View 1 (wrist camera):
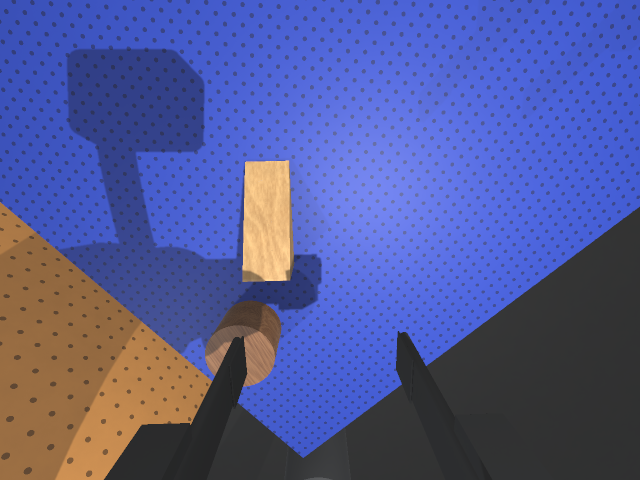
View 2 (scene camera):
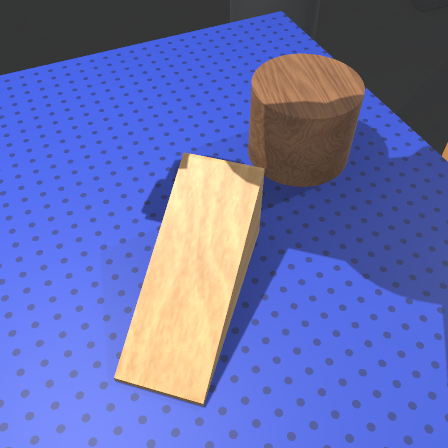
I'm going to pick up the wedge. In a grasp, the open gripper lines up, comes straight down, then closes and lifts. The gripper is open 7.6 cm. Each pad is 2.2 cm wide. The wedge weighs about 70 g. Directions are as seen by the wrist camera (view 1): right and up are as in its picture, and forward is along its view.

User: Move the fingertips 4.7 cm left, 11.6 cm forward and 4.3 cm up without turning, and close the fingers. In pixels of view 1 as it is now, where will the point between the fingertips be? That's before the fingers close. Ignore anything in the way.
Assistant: [268, 255]

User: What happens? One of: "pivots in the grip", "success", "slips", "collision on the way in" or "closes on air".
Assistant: success
